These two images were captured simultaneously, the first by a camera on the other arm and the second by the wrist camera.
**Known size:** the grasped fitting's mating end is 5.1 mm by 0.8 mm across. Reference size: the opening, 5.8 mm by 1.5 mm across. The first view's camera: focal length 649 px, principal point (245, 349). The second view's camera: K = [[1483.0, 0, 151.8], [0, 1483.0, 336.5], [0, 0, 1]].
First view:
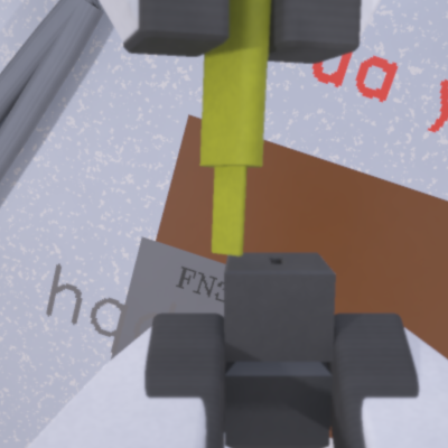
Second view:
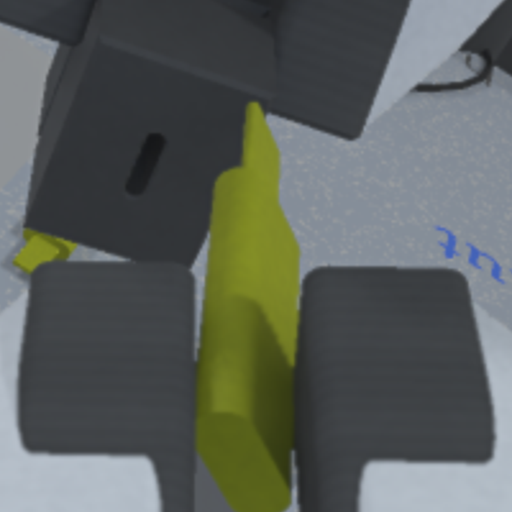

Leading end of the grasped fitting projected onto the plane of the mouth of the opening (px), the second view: (263, 116)
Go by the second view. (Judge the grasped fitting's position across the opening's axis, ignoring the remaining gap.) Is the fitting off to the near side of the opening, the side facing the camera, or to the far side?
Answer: near
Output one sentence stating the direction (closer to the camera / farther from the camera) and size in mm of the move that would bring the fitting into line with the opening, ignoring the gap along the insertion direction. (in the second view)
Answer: Move it 4.2 mm farther from the camera.
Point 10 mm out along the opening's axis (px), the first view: (277, 181)
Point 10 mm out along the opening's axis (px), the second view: (141, 250)
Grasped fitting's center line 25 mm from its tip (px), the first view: (236, 27)
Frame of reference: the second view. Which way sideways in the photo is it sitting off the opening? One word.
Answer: right
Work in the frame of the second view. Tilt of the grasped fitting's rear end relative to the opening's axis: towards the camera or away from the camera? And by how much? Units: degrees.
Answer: Away, 2.6°
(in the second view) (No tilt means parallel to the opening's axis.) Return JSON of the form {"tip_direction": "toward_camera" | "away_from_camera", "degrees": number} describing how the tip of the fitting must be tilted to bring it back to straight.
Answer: {"tip_direction": "away_from_camera", "degrees": 2.6}
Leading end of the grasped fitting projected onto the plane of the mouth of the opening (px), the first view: (226, 268)
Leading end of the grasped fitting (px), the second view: (264, 129)
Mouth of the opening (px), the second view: (145, 166)
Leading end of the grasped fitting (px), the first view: (226, 254)
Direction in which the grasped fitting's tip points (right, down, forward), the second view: [0.09, -0.68, 0.73]
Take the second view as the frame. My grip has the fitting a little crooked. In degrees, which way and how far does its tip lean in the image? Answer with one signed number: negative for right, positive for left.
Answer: -4.0°
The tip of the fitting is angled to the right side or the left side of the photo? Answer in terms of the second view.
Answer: It is angled to the right side.
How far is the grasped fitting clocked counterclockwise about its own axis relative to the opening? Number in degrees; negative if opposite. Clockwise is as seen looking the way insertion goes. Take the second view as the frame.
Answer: 44.0
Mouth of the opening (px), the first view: (276, 260)
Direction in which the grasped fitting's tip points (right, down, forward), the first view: [-0.05, 0.98, 0.21]
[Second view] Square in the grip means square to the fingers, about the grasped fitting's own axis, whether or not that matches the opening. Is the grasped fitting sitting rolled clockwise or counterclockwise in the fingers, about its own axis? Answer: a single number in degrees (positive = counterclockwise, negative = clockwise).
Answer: 24.1
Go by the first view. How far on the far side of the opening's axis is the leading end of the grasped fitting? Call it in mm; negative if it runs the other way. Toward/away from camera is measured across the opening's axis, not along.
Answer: -7.0
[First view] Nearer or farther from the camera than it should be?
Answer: nearer
